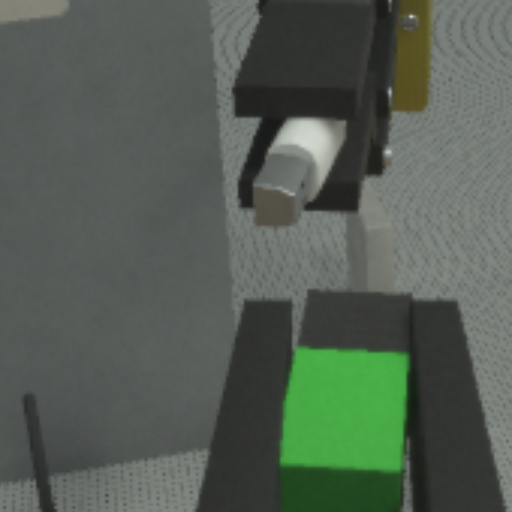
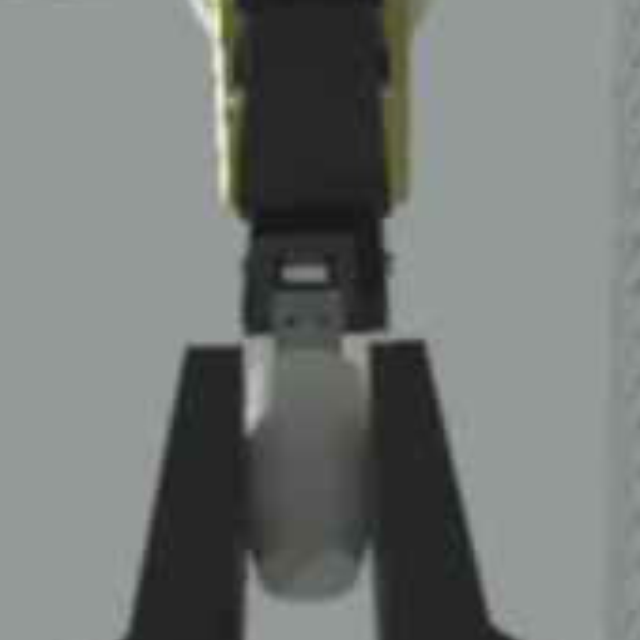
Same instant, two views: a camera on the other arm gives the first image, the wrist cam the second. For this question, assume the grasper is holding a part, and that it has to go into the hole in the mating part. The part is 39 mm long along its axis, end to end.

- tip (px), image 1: [274, 207]
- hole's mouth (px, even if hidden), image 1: [359, 336]
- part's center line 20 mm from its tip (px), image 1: [303, 153]
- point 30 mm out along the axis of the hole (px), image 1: [374, 225]
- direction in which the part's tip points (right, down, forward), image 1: [-0.21, 0.39, -0.90]
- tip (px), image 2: [307, 313]
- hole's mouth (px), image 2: [304, 277]
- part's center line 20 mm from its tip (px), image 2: [308, 433]
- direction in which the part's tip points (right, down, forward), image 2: [-0.03, -0.50, 0.86]
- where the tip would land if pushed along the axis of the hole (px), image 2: [307, 173]
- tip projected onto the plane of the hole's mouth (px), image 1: [237, 336]
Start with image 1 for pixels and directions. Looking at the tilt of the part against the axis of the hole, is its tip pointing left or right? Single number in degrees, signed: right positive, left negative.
-7
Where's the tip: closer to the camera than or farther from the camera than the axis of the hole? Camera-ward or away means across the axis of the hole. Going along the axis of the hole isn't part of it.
farther
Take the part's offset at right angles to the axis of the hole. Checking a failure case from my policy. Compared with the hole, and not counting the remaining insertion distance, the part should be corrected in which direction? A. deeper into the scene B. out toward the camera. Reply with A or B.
B
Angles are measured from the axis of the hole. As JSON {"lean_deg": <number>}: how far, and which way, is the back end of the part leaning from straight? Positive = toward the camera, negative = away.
{"lean_deg": 2}
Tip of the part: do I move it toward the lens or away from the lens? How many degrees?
Toward the lens, 2°
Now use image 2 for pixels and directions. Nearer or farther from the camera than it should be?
nearer
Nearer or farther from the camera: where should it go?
farther
